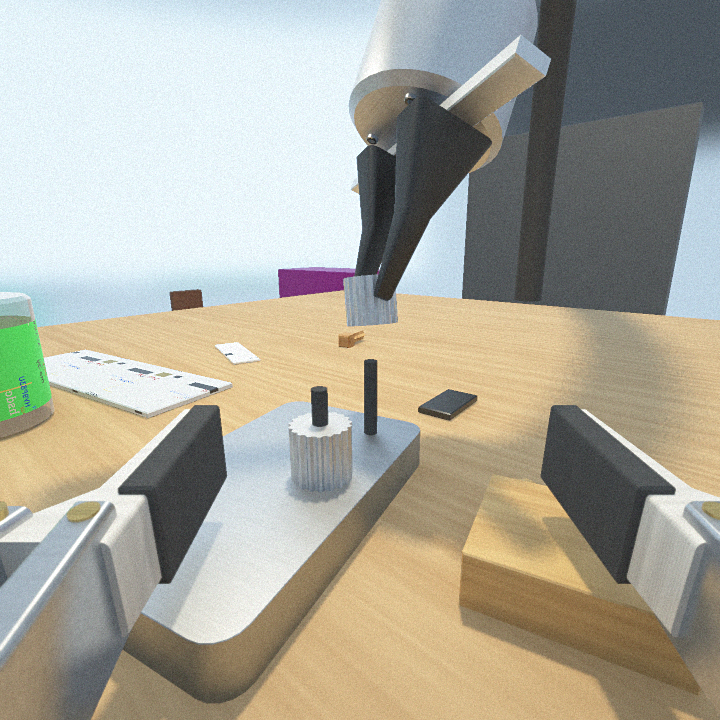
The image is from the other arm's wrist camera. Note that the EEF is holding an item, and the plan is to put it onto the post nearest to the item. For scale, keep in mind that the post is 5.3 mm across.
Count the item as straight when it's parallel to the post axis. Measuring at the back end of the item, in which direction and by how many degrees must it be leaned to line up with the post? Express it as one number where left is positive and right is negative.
-4°

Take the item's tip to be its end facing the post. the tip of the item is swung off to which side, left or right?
right

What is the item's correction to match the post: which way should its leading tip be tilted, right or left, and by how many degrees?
Left, 4 degrees

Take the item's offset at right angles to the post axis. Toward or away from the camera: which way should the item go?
Toward the camera

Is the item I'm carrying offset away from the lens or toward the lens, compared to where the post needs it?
It's offset away from the lens.

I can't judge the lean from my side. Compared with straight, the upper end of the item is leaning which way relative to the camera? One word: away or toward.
away

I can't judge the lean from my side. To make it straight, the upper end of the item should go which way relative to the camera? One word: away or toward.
toward

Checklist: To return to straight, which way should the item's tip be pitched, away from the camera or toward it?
The tip should be pitched 8° away from the camera.

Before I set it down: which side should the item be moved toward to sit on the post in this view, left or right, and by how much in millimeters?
Left, 1 millimeter

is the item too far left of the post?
no
